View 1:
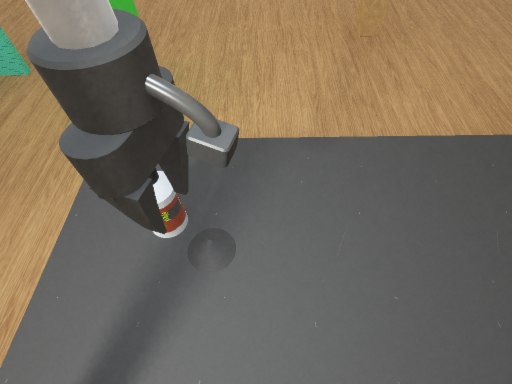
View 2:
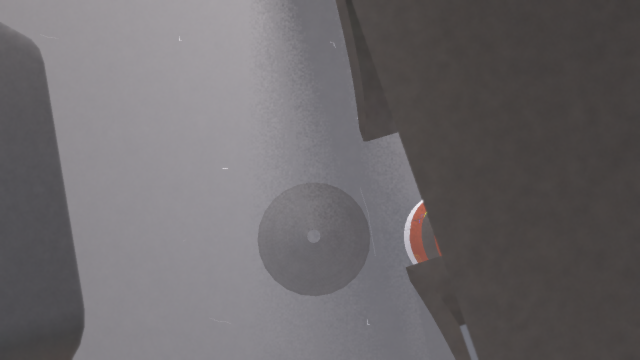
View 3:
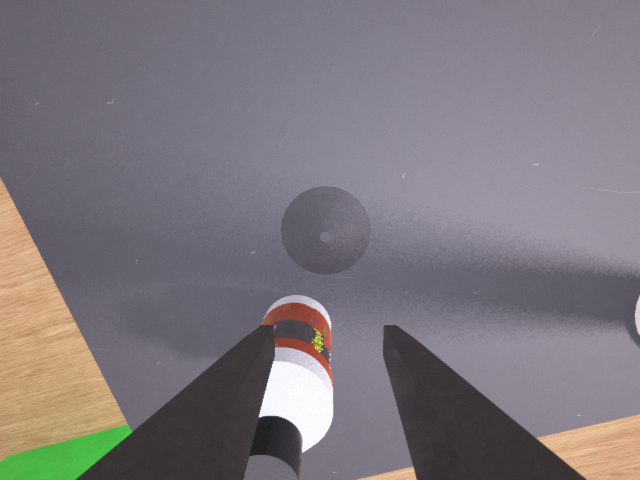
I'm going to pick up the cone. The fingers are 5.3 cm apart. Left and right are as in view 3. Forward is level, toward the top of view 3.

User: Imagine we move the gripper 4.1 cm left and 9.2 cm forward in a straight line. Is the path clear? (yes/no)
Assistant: yes
